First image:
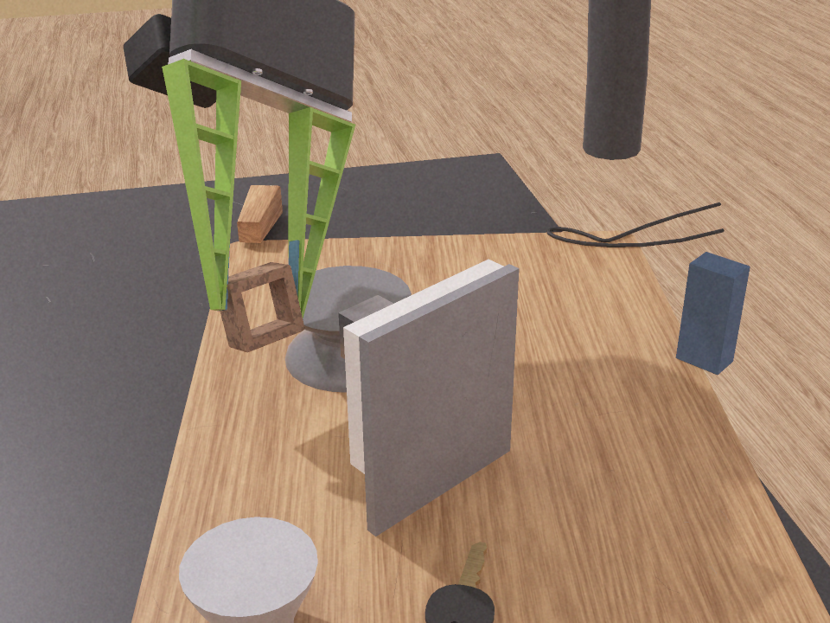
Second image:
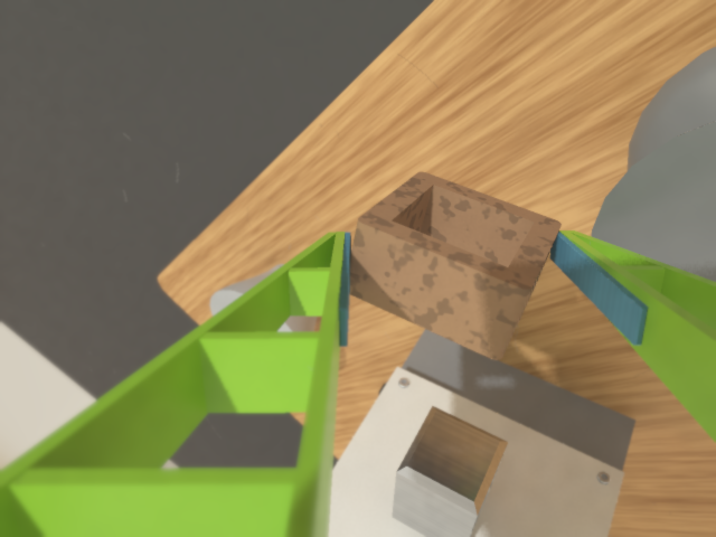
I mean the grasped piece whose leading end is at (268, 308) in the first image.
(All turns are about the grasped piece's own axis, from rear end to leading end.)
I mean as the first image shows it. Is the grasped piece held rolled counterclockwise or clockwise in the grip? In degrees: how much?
27 deg counterclockwise

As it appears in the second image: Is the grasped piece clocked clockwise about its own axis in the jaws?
Yes
